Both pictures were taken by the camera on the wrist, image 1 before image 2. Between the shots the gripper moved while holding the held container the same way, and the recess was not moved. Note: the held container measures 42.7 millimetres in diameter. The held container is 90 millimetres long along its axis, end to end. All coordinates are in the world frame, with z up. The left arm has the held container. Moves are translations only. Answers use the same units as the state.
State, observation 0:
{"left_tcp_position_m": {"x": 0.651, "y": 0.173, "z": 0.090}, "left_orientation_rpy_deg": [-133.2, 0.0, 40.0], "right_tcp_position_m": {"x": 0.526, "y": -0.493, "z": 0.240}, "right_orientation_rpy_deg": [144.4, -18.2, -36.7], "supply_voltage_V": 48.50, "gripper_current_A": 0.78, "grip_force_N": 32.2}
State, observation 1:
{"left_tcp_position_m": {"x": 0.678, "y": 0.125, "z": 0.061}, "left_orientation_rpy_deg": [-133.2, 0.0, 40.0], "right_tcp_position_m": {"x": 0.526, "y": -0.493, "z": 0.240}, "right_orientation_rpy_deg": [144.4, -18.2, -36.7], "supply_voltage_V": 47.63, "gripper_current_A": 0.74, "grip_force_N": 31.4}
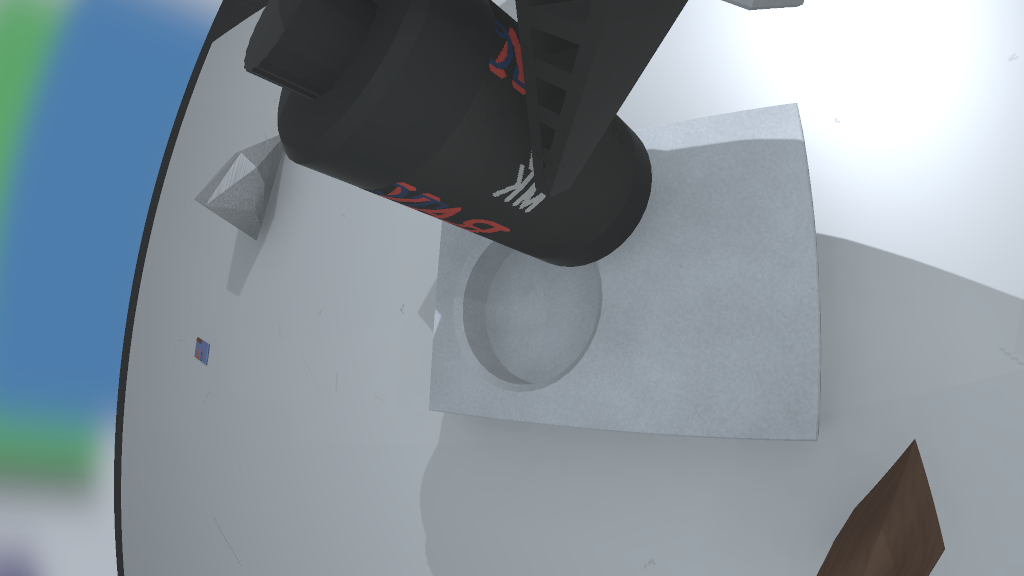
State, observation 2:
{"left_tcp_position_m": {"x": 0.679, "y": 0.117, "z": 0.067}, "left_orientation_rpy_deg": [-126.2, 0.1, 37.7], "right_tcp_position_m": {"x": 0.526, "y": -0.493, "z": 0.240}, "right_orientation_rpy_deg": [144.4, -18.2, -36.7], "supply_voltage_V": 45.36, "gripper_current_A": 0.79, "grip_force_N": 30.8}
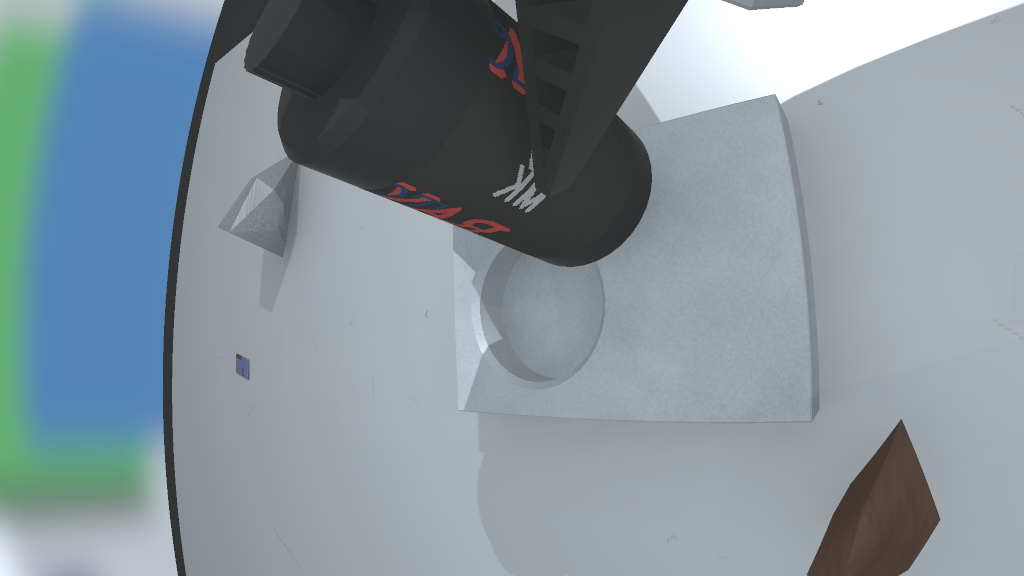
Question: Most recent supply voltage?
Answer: 45.36 V

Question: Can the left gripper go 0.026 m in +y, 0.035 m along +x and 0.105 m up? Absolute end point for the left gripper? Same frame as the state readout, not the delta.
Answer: {"x": 0.714, "y": 0.143, "z": 0.172}
